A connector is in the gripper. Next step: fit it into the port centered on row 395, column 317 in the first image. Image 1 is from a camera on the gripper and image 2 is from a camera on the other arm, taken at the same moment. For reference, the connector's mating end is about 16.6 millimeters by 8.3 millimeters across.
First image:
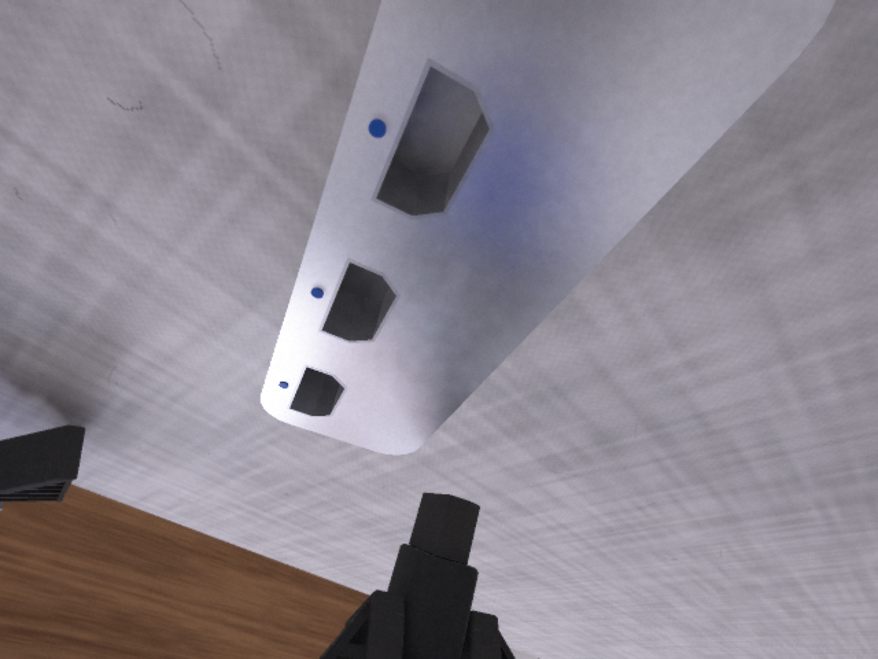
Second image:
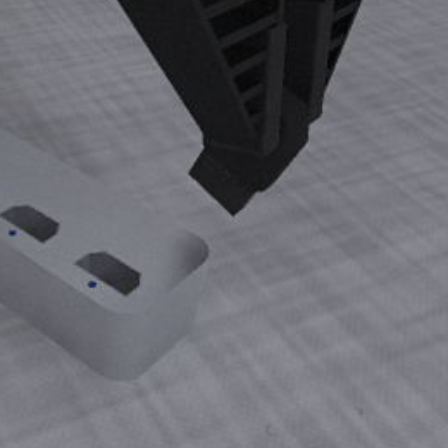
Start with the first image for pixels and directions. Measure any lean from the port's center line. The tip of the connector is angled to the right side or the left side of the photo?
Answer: It is angled to the right side.

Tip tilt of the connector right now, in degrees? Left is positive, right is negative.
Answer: -7°

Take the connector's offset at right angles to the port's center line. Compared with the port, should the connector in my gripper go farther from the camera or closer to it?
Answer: It should go closer to the camera.

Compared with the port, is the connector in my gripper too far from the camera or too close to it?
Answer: It's too far from the camera.

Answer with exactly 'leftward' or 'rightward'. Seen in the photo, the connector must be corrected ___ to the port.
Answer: leftward

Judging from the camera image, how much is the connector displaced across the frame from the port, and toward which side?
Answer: 32.9 mm toward the right

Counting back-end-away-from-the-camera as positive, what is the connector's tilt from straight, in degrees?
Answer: 20 degrees

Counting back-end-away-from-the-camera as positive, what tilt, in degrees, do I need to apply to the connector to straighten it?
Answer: -20 degrees
